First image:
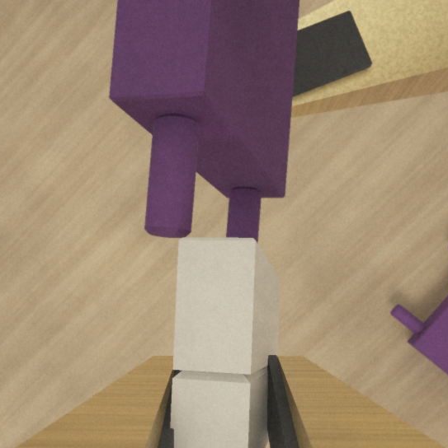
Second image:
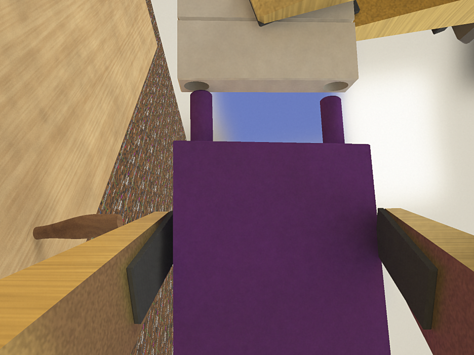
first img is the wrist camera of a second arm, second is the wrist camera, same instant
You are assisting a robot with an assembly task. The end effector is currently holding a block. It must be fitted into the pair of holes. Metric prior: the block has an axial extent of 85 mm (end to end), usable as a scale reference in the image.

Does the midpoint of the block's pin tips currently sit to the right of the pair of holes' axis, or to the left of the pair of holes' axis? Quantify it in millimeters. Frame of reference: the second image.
right, 0.2 mm

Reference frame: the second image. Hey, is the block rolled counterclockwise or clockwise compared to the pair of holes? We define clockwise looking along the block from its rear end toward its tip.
clockwise

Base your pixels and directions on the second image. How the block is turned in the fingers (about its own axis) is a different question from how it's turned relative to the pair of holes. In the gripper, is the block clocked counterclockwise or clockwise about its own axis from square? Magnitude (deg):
clockwise, 16 degrees

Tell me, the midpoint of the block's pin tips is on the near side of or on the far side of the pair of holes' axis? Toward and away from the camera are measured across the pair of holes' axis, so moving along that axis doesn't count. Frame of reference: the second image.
far side

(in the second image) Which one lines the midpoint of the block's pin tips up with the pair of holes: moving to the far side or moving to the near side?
near side

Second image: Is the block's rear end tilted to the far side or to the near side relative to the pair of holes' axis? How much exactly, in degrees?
near side, 2 degrees

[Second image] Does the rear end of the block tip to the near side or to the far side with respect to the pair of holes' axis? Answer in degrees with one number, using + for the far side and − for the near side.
-2

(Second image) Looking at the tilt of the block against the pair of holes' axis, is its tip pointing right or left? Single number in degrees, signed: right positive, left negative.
-1

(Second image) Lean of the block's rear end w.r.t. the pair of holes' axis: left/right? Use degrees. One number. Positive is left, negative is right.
-1
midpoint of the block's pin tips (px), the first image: [210, 254]
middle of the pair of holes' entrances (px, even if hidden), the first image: [241, 261]
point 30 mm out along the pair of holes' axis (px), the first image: [248, 84]
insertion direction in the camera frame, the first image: [-0.05, 1.00, -0.06]
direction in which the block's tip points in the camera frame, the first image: [-0.08, 1.00, -0.04]
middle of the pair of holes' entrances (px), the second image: [266, 86]
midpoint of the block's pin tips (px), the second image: [267, 96]
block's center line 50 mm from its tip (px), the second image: [276, 270]
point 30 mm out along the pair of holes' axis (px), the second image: [270, 192]
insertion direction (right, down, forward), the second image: [-0.02, -0.99, 0.13]
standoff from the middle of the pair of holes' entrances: 1.0 mm
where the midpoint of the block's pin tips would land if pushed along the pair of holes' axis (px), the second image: [267, 93]
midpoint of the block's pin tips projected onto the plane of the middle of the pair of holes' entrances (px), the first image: [210, 260]

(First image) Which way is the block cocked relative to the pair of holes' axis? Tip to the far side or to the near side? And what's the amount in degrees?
far side, 1 degree

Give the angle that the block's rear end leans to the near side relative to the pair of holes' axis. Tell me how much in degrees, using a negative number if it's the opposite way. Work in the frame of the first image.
1
